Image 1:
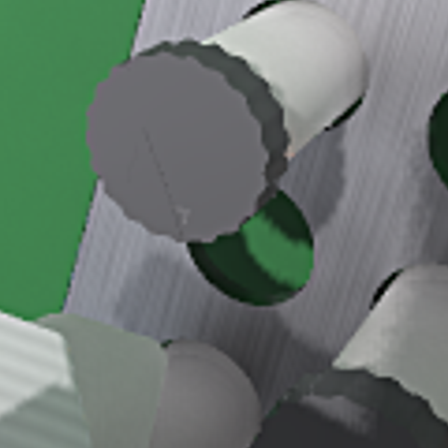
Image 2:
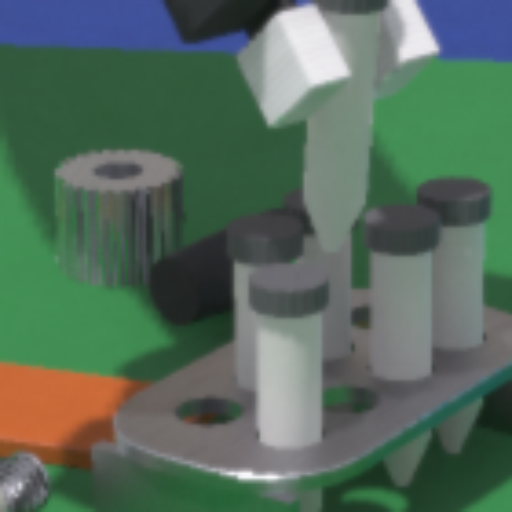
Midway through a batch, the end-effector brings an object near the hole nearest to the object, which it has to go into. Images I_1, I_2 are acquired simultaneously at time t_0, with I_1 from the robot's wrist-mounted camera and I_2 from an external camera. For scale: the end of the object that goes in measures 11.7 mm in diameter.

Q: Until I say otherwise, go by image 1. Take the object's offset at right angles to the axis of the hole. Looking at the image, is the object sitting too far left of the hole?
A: No

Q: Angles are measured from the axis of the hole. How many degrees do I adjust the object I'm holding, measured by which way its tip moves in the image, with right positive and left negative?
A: -6°

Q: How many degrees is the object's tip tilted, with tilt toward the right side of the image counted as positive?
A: 6°

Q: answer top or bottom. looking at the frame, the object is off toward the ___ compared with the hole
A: top

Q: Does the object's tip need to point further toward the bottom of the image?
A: No
